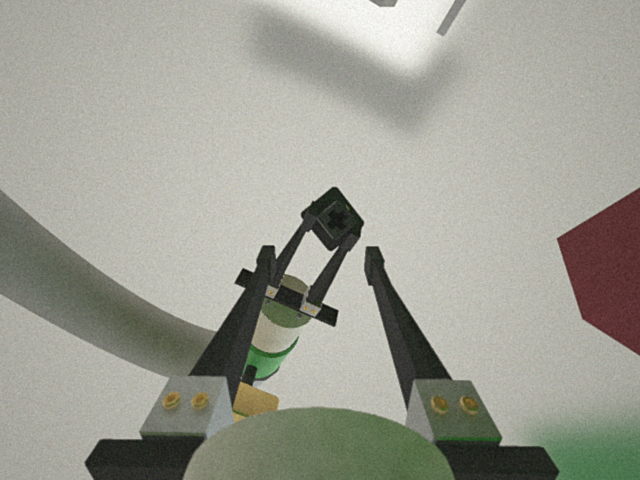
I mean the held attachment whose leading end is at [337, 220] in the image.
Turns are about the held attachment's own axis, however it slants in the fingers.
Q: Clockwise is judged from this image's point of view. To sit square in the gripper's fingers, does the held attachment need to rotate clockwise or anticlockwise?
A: Anticlockwise

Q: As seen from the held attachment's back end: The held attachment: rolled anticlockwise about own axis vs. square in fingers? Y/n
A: Yes
